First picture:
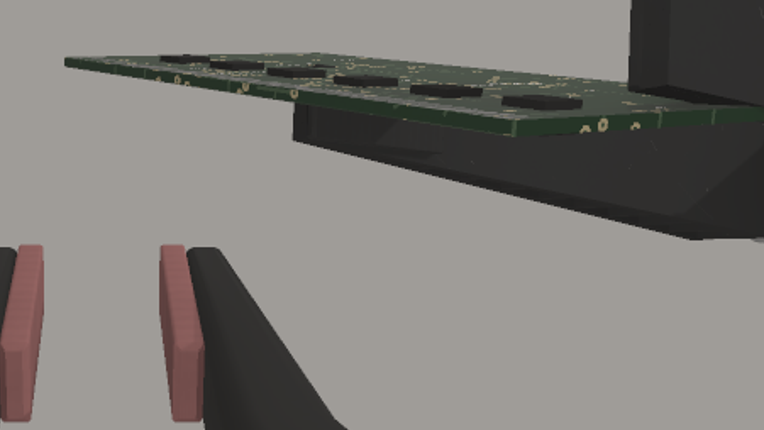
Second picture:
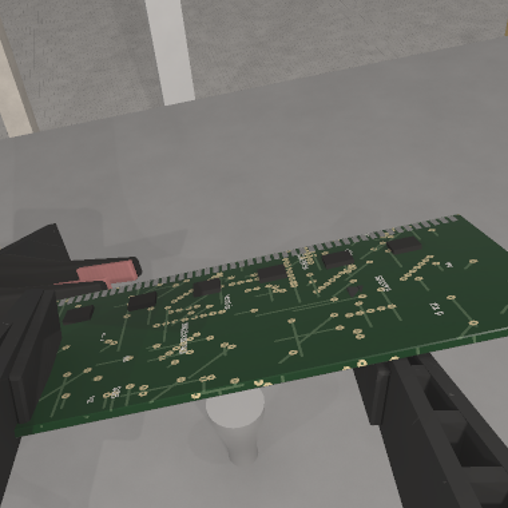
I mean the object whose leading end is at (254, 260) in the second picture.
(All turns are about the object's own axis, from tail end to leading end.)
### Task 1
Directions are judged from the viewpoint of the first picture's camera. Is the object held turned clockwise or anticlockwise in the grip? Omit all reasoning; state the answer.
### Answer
clockwise
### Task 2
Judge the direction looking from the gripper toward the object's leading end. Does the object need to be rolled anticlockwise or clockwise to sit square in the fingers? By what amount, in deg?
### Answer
12° clockwise
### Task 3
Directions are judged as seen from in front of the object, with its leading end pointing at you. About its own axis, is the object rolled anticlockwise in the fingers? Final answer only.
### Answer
no
